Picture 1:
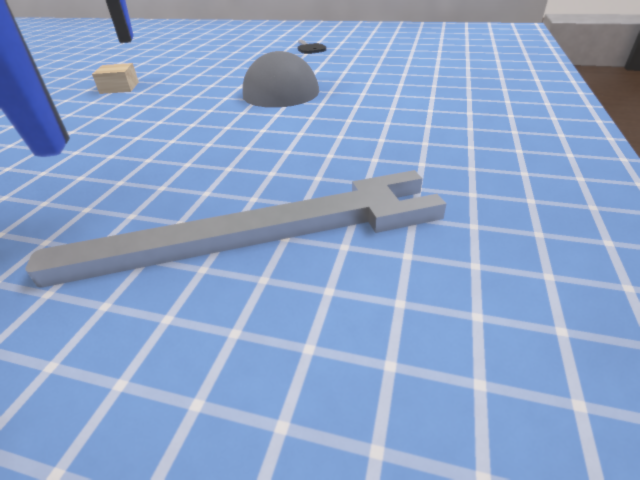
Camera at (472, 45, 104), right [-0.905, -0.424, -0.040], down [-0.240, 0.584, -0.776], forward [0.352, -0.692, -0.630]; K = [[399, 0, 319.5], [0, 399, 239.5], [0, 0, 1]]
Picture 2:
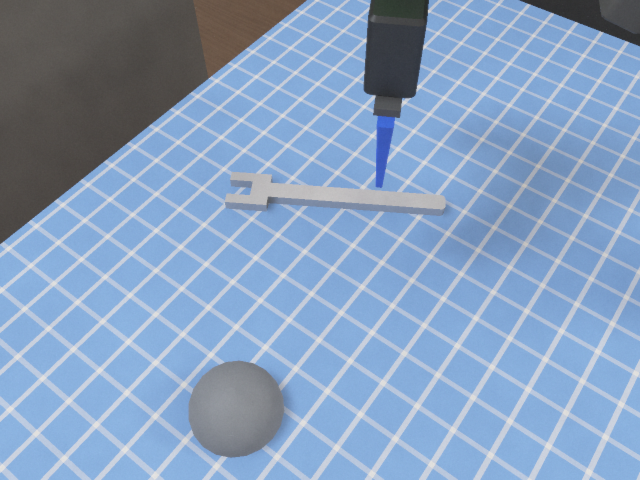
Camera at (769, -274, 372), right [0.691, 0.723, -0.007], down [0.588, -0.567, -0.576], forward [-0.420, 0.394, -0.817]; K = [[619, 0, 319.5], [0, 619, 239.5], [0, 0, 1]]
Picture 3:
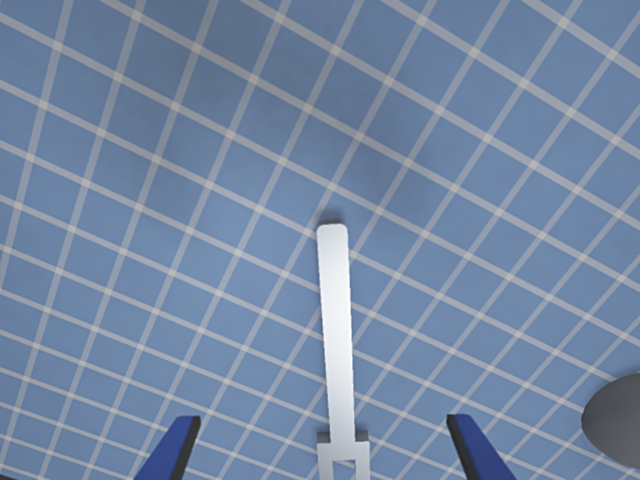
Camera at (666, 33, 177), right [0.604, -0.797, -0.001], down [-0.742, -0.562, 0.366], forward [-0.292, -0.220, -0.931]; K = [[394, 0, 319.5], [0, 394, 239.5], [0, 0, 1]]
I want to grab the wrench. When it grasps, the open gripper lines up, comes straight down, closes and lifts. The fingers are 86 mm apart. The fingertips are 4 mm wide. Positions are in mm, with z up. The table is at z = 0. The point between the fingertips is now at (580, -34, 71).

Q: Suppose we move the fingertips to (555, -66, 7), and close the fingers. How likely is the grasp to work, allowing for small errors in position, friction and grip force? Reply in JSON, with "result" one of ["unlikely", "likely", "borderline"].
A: {"result": "borderline"}

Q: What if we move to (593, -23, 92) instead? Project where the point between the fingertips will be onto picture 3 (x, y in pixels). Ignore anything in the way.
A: (320, 430)

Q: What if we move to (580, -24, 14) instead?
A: (305, 314)

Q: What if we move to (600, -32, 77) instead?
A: (357, 391)

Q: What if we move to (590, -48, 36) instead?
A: (362, 354)

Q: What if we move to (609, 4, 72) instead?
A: (280, 305)

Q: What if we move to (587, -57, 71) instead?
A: (385, 435)

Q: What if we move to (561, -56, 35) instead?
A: (336, 403)
